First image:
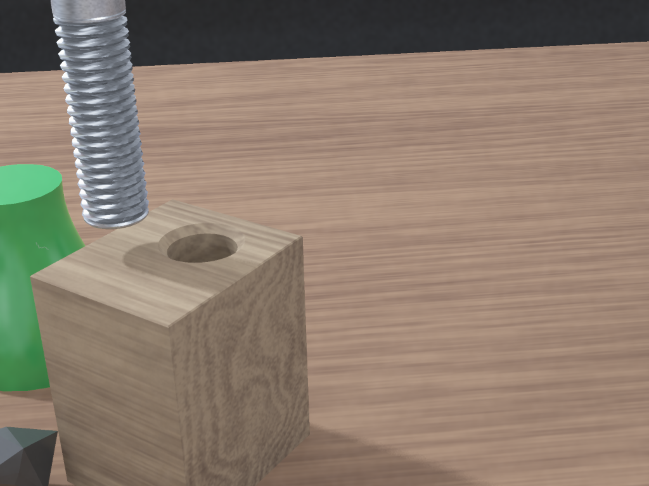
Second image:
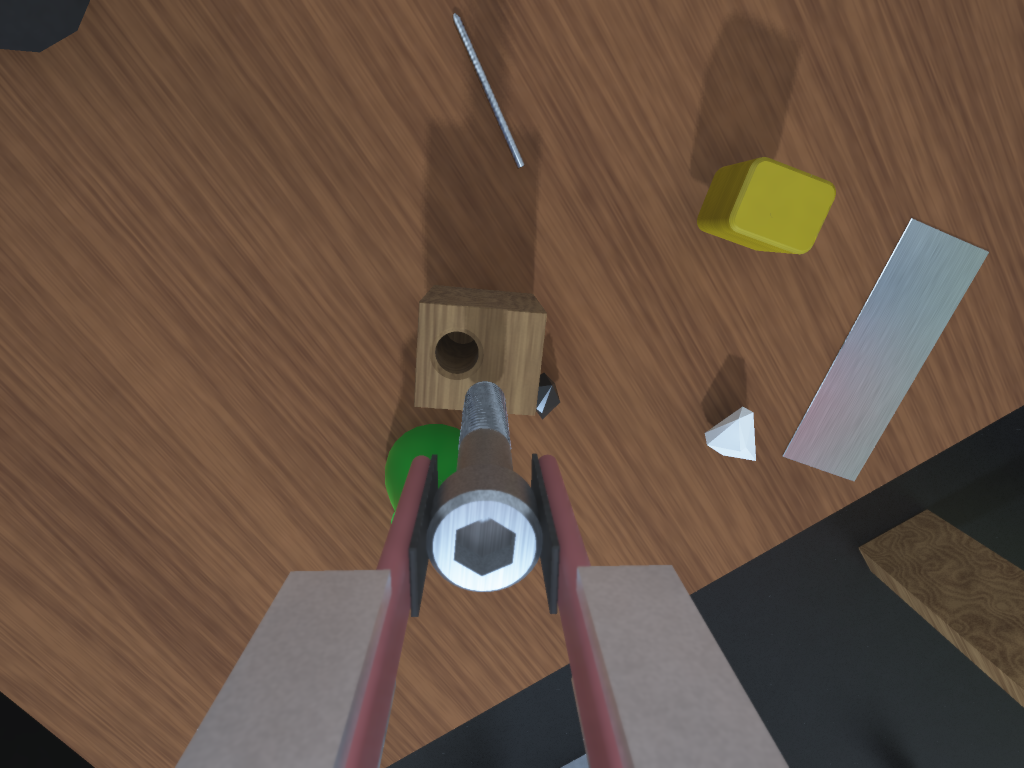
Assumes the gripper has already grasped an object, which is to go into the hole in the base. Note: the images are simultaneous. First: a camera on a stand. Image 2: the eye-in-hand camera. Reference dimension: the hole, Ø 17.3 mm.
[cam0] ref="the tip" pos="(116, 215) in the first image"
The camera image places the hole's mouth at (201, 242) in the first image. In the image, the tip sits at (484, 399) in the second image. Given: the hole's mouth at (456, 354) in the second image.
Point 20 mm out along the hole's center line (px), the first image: (194, 166)
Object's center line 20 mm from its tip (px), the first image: (106, 137)
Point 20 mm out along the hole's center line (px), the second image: (453, 367)
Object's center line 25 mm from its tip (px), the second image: (484, 423)
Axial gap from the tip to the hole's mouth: 8.5 mm
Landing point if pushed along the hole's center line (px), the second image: (484, 393)
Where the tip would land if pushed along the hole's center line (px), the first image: (120, 247)
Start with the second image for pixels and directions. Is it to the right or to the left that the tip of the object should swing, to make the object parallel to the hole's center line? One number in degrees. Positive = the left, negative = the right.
0
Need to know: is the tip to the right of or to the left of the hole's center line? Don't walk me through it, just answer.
Right
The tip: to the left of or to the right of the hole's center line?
Right
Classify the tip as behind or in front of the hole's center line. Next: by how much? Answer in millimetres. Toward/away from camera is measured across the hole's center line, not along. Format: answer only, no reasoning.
15.0 mm behind
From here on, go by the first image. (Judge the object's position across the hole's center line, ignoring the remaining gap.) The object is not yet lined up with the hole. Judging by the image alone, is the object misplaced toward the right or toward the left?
Toward the left
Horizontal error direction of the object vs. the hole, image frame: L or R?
L
